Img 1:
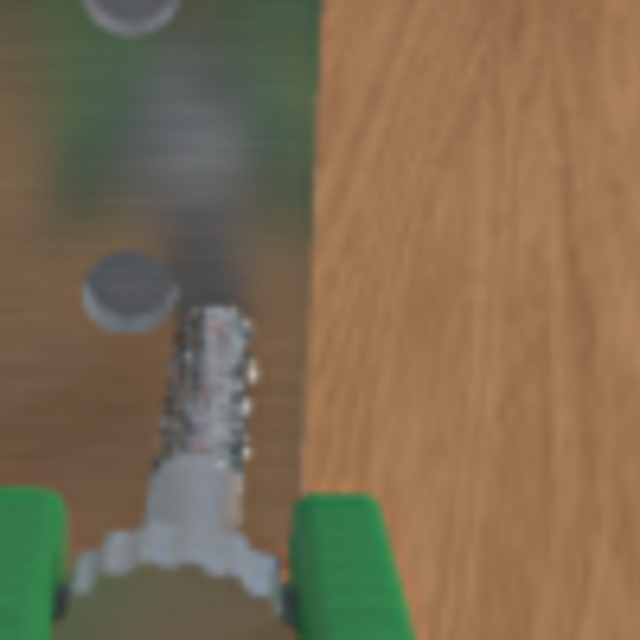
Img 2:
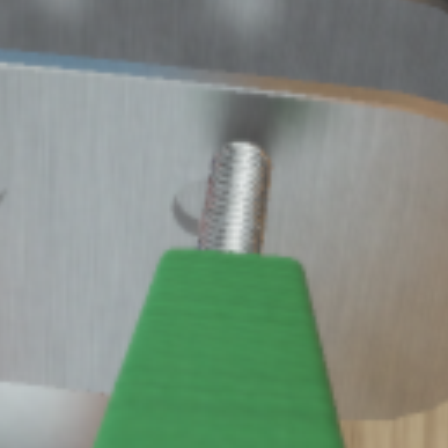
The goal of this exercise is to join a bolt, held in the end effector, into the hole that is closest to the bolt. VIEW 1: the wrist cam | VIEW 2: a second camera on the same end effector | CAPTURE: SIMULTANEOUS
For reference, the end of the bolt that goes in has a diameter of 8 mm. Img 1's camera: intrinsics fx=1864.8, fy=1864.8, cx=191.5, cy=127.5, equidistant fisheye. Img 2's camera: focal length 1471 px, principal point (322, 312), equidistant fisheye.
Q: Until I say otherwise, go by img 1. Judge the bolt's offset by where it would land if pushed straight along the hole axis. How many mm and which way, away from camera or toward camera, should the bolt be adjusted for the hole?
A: 4 mm toward the camera.
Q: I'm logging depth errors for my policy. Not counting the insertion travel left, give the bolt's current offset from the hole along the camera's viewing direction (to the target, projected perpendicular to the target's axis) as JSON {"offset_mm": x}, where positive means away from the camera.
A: {"offset_mm": 4}
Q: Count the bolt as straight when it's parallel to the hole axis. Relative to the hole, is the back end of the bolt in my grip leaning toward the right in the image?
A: No
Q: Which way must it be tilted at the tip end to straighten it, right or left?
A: left
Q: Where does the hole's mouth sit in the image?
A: (129, 292)
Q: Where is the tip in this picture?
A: (214, 340)
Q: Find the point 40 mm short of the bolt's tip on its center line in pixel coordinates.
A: (186, 565)
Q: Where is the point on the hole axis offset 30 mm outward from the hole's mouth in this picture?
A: (117, 445)
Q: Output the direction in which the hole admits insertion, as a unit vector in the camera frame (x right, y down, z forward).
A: [0.00, -0.35, 0.94]
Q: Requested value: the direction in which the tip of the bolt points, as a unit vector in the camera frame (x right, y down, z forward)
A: [0.07, -0.35, 0.94]
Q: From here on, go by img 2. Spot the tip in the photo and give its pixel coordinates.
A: (241, 166)
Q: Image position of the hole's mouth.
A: (207, 209)
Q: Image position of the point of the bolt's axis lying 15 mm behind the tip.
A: (230, 237)
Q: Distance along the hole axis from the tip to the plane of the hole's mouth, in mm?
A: 2 mm
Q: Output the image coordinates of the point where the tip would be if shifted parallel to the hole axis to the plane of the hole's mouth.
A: (242, 156)
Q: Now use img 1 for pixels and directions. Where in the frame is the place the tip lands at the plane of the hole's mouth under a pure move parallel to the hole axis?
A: (214, 330)
